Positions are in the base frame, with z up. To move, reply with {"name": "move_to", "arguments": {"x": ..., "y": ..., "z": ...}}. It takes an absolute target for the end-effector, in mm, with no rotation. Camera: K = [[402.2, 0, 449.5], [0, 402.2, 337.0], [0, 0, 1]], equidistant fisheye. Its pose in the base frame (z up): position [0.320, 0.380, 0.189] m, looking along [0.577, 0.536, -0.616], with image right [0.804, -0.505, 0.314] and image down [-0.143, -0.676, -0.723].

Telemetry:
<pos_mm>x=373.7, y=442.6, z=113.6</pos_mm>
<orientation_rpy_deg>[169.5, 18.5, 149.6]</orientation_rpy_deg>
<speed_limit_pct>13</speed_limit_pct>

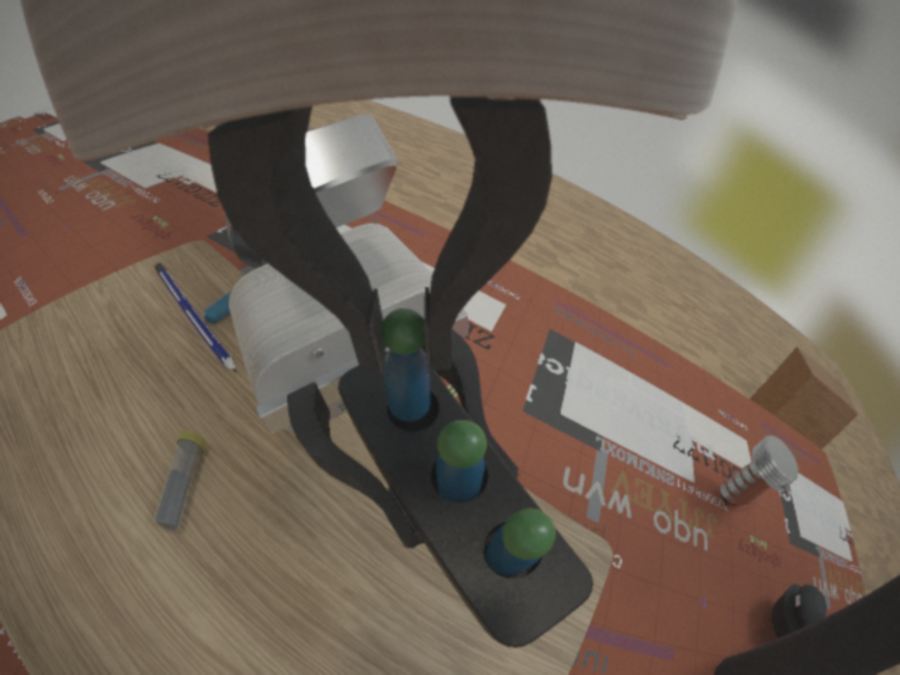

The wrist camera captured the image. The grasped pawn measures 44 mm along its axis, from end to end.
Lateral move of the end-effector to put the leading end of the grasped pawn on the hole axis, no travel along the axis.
{"name": "move_to", "arguments": {"x": 374.2, "y": 440.6, "z": 113.8}}
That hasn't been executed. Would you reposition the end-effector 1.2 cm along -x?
{"name": "move_to", "arguments": {"x": 361.7, "y": 442.6, "z": 113.6}}
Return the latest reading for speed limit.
13%
